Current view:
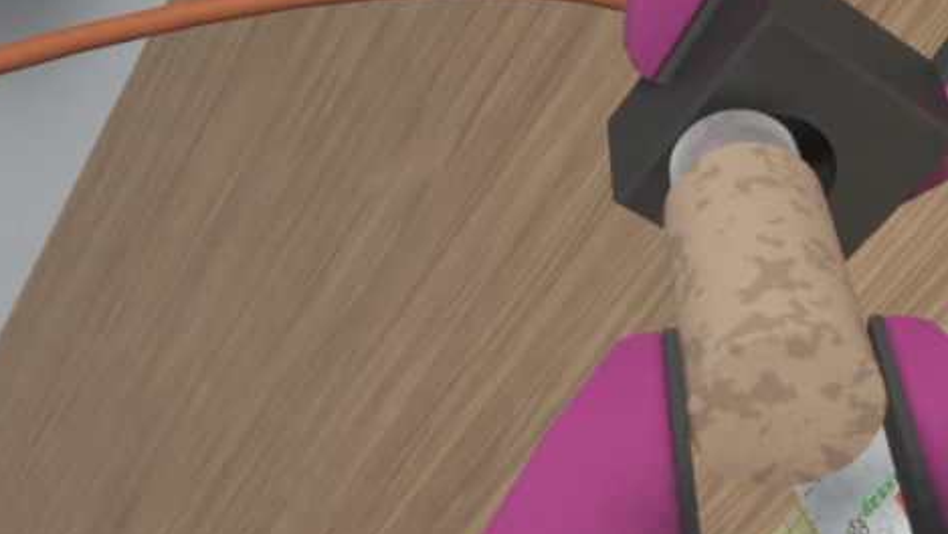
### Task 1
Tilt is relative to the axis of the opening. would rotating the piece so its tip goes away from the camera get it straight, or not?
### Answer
no
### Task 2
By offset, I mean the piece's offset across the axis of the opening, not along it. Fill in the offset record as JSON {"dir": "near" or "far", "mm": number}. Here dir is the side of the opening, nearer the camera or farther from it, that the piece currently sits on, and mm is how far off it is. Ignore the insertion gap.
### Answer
{"dir": "near", "mm": 3.2}
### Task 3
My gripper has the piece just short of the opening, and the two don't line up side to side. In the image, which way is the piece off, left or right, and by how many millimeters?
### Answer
Left, 3.1 mm
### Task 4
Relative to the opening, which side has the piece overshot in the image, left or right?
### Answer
Left
